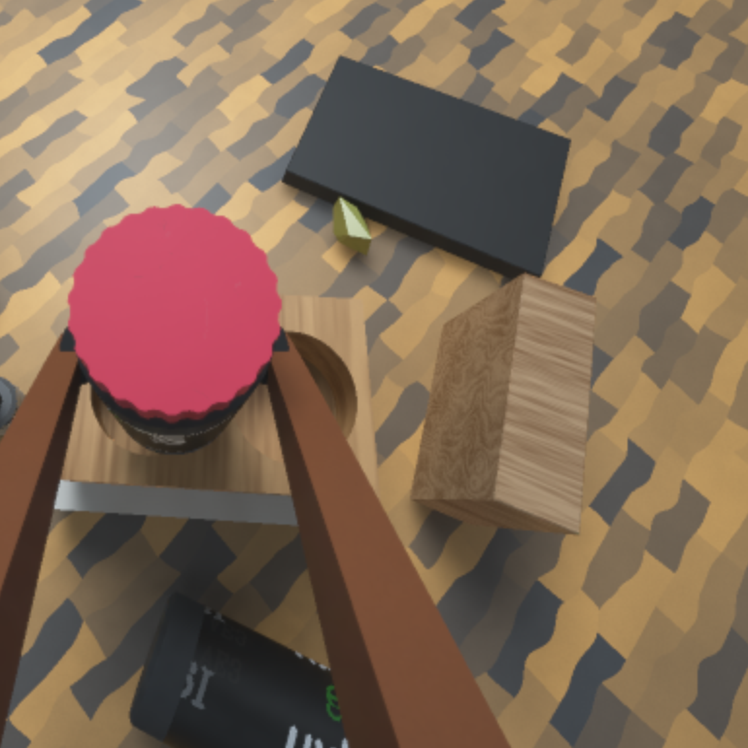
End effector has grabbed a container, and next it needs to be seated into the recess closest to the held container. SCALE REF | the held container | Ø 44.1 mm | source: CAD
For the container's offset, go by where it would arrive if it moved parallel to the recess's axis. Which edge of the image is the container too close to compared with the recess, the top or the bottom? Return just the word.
bottom
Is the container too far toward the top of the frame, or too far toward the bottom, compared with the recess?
Too far toward the bottom
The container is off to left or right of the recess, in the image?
Right
